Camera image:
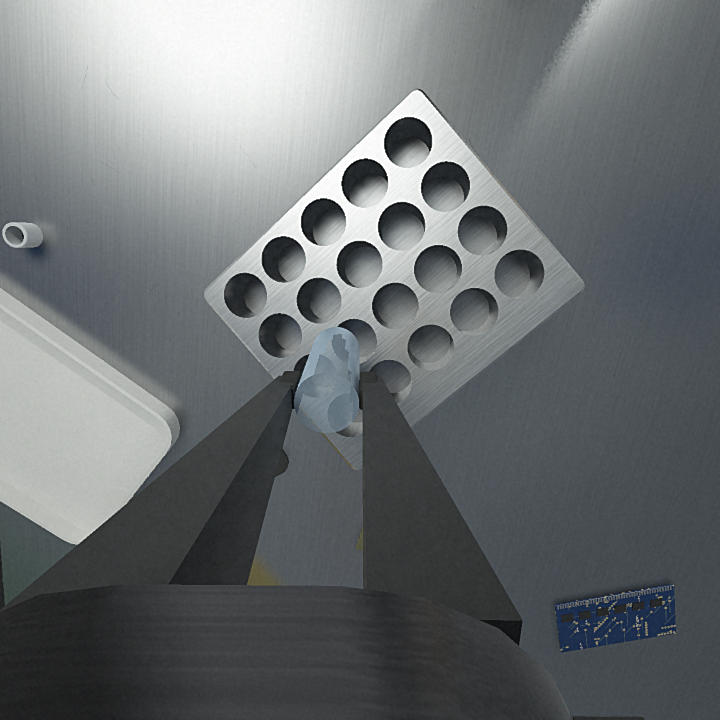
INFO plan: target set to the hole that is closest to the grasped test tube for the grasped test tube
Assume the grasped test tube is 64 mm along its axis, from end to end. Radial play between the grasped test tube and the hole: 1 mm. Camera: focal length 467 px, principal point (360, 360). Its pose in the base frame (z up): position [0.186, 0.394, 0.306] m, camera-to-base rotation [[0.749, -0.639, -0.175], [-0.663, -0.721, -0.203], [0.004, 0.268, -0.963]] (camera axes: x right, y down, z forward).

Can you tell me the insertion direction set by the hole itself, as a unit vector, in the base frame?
[0.00, -0.18, -0.98]
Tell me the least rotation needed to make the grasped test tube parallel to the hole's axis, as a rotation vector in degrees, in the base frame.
[-12, 1, 0]
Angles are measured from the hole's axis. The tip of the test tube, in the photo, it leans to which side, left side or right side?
left
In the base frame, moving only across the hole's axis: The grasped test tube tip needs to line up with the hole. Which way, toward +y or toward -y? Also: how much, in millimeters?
2.3 mm -y
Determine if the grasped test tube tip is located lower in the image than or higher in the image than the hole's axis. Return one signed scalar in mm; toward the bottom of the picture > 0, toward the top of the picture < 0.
1.2
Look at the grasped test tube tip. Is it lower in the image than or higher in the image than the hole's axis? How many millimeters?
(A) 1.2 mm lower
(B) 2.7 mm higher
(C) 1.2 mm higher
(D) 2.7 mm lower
A
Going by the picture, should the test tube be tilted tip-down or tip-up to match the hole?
tip-down
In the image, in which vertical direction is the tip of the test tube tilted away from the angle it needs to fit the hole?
Up
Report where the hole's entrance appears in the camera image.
(354, 341)
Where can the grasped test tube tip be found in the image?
(336, 349)
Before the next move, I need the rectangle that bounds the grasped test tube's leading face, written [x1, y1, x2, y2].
[315, 328, 357, 368]
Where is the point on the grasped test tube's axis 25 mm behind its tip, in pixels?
(333, 366)
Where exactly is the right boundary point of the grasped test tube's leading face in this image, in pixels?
(357, 348)
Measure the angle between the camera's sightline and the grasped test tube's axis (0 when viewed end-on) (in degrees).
16
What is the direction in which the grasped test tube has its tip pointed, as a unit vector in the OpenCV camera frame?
[0.00, -0.30, 0.95]
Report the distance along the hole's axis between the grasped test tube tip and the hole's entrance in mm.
Can't tell exactly from nearly end-on: about 13 to 38 mm. A side view would settle it.
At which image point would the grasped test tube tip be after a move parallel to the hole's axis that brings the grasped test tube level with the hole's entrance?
(344, 343)
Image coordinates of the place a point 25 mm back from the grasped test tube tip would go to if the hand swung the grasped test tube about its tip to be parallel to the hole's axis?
(325, 355)
